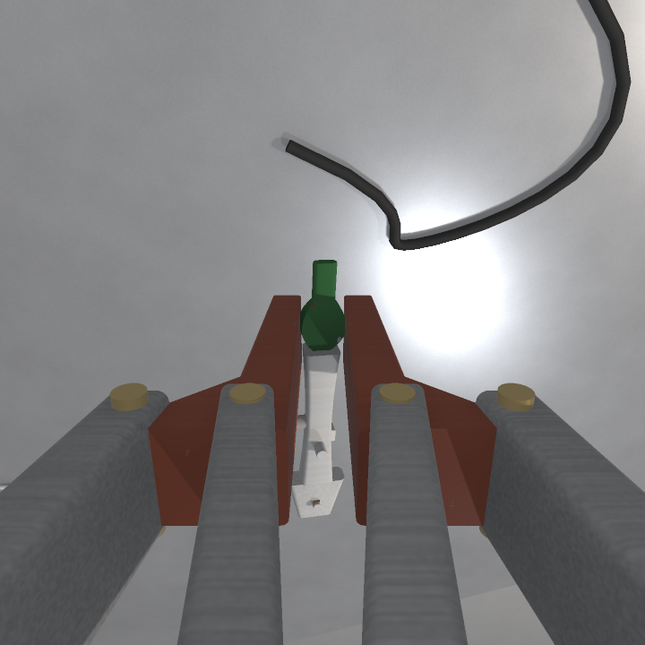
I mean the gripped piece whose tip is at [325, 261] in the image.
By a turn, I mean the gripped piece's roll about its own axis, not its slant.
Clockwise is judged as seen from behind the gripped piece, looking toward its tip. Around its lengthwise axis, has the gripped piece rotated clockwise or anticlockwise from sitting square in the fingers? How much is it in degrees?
12° clockwise
